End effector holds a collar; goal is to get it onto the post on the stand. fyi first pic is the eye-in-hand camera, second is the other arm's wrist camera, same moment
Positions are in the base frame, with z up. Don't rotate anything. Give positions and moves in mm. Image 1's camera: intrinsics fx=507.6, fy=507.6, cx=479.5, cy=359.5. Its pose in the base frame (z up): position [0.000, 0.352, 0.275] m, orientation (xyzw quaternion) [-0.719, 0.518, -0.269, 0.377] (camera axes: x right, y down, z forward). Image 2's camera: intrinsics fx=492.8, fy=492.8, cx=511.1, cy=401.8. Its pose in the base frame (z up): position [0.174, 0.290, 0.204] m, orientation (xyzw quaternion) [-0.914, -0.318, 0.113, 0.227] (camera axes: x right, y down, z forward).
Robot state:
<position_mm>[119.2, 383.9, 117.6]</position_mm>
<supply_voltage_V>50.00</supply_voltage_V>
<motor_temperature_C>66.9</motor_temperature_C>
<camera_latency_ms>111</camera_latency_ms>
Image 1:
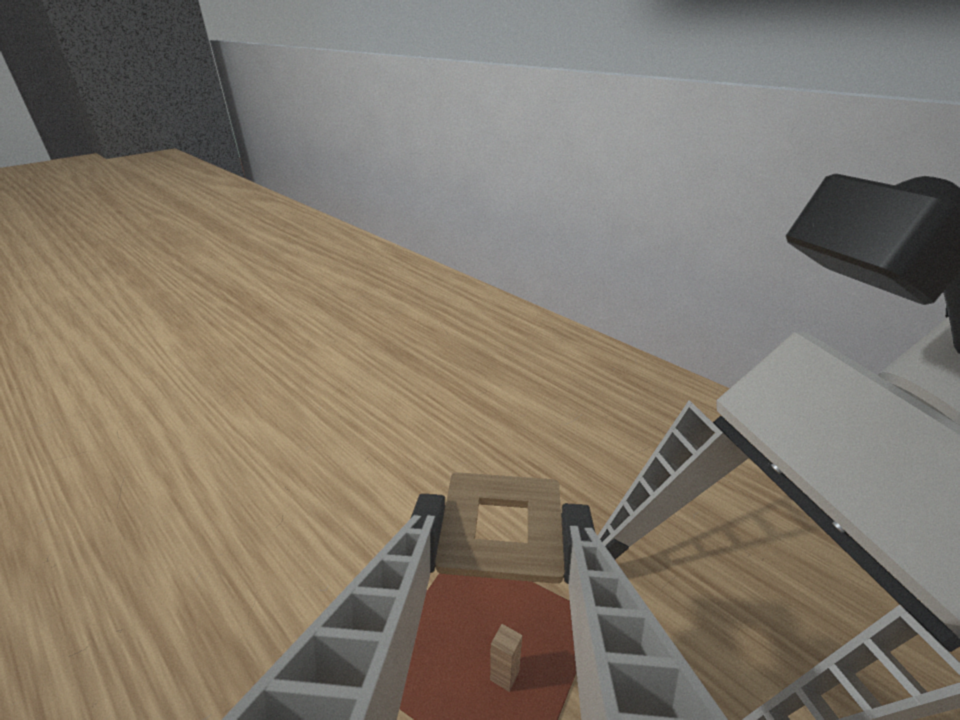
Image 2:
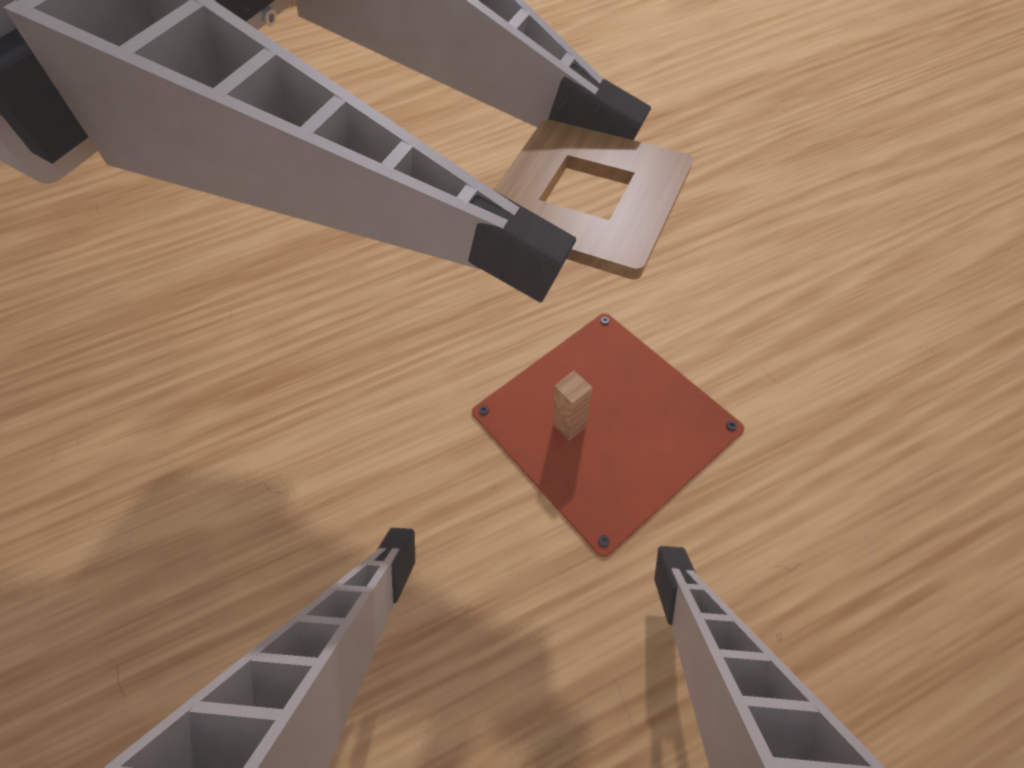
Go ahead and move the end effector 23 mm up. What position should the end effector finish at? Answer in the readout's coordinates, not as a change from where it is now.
[119.2, 383.9, 140.6]

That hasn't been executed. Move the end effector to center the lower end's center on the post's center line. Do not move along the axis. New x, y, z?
[122.5, 380.6, 117.6]

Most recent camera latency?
111 ms
